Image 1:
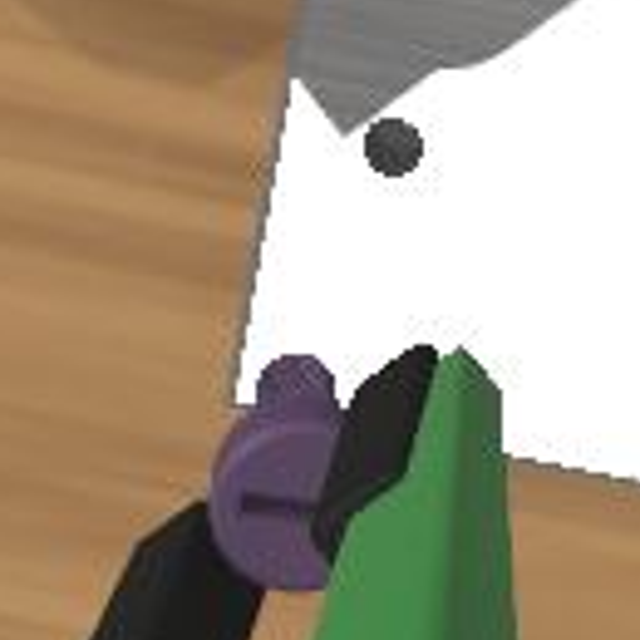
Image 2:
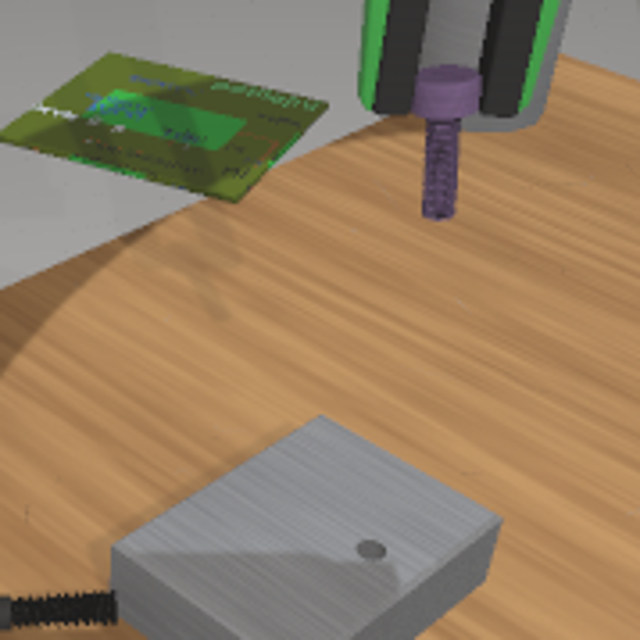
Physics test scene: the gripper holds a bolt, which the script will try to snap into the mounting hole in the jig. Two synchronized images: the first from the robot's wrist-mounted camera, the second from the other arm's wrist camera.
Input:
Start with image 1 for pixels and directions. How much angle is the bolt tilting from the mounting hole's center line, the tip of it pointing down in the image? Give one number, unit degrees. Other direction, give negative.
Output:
-1

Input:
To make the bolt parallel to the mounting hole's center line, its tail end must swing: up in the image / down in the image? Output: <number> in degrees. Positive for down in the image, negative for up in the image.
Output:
-1

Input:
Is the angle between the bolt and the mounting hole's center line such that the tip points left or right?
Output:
Left
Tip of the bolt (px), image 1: [295, 388]
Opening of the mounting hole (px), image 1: [393, 147]
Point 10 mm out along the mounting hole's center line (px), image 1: [383, 168]
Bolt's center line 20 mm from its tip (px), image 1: [300, 486]
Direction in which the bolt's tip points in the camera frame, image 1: [-0.14, -0.18, 0.97]
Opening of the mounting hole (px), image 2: [371, 550]
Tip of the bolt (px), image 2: [438, 214]
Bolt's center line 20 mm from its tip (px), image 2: [444, 100]
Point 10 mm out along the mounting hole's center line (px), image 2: [378, 514]
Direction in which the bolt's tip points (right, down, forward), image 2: [0.08, 0.80, 0.59]
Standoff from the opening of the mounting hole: 78.1 mm
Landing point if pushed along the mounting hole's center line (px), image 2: [370, 545]
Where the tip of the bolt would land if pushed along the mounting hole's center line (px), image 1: [400, 157]
